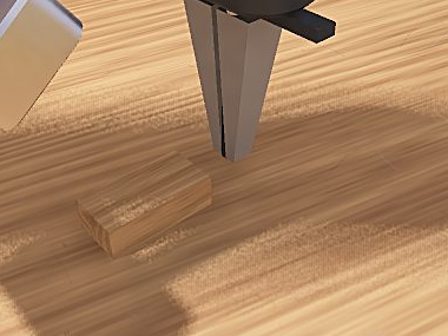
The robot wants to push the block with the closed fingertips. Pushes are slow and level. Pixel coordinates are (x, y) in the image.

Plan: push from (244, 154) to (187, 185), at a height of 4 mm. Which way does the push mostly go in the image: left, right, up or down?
left

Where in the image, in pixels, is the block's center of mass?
(146, 201)

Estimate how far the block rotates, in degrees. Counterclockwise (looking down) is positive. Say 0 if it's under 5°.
0
